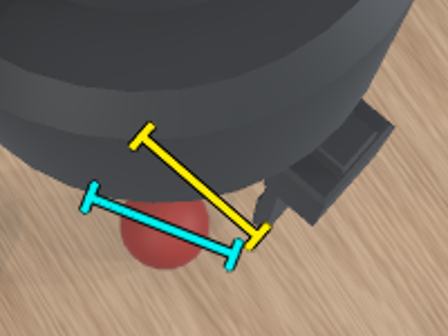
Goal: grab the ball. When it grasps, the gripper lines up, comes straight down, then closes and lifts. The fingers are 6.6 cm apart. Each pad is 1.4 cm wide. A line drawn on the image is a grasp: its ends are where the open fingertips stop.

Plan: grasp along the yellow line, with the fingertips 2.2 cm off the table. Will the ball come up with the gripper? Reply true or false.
false
